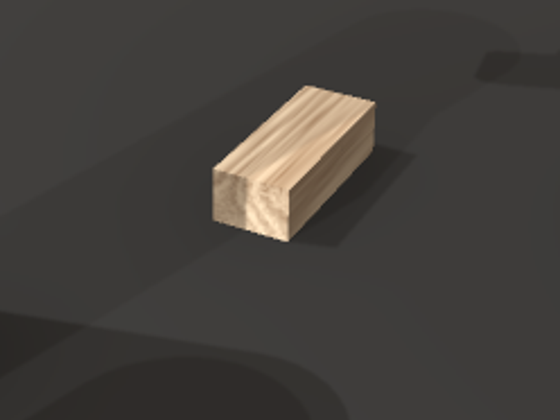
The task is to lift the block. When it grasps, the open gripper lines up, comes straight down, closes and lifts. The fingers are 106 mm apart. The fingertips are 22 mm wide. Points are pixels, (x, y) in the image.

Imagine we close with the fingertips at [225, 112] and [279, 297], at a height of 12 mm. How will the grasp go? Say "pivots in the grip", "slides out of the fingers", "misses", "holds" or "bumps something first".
slides out of the fingers
